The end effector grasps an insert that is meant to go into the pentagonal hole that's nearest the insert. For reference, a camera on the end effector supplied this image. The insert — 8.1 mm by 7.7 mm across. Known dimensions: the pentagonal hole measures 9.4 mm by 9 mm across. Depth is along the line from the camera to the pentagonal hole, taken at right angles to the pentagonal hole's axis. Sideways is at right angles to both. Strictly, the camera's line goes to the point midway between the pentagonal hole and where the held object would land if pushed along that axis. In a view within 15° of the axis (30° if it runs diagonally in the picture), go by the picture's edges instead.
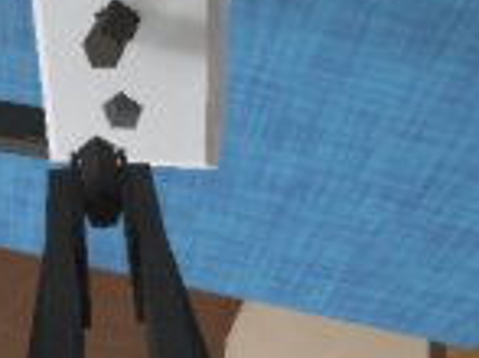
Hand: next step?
Swing the insert's tail end 12° left and 6° away from the camera, pivoting on its leading end. Move the insert 1.7 mm right and 3.8 mm towards the camera. Then guide it straight in.

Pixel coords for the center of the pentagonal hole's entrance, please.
[122, 112]

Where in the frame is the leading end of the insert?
[97, 151]

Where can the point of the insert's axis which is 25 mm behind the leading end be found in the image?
[102, 207]

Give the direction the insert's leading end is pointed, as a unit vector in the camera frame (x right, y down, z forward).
[-0.15, -0.59, 0.79]

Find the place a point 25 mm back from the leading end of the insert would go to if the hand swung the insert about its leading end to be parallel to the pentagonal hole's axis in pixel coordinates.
[72, 208]

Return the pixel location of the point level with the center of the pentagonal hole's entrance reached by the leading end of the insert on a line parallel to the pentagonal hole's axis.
[110, 122]

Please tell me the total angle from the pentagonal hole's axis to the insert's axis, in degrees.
14°

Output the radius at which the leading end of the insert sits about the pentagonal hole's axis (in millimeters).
4.2 mm
